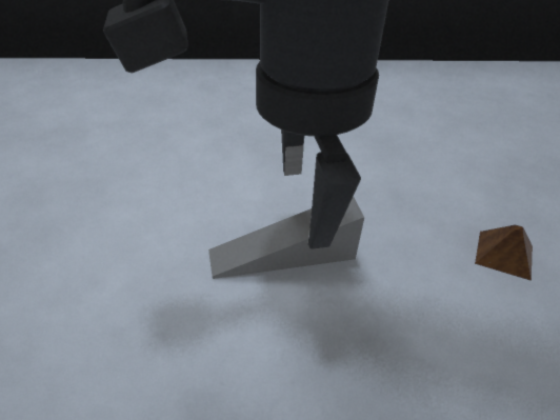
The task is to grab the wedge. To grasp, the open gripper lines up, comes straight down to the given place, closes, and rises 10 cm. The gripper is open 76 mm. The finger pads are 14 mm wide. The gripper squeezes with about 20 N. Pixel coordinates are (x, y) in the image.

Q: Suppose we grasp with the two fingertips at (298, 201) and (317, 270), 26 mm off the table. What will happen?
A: It's held firmly, and lifts cleanly.
